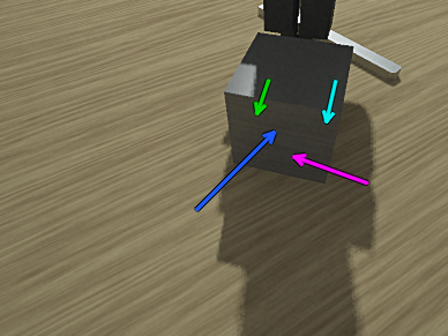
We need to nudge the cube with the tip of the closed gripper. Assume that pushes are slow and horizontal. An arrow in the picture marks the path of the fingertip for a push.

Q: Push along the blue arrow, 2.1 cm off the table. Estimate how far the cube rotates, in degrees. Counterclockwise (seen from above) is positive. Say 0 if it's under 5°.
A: 0
